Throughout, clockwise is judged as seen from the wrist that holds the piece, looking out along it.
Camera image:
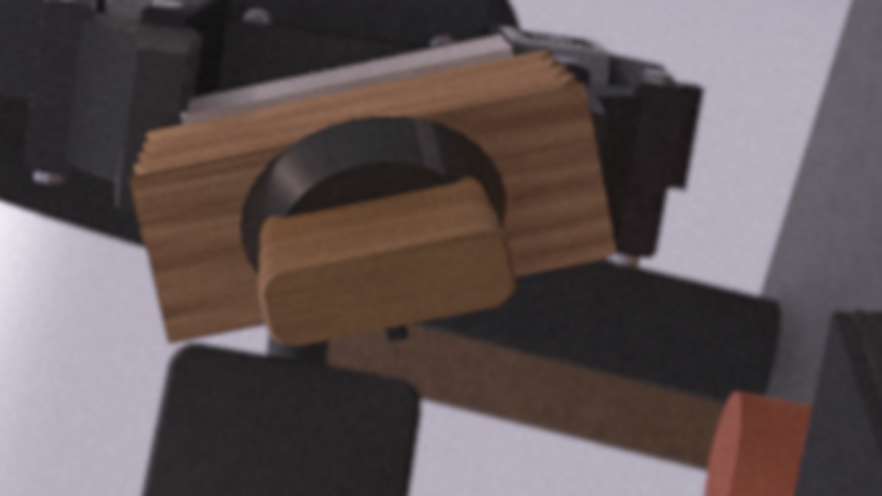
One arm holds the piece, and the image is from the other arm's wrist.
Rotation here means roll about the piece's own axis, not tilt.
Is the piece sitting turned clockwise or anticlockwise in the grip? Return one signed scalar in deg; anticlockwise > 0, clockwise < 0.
-20

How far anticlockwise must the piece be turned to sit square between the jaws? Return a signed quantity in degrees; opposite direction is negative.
20
